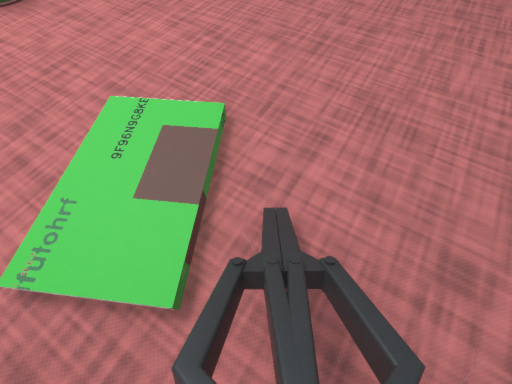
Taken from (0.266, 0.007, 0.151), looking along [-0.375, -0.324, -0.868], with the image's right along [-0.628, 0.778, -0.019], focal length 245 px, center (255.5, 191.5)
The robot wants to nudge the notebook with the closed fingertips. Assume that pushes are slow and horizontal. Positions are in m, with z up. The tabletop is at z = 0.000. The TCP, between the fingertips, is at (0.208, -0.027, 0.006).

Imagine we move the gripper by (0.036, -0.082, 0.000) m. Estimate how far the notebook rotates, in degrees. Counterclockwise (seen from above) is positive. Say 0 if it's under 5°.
0

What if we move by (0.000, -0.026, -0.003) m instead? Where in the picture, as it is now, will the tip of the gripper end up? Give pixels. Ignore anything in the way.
(244, 195)
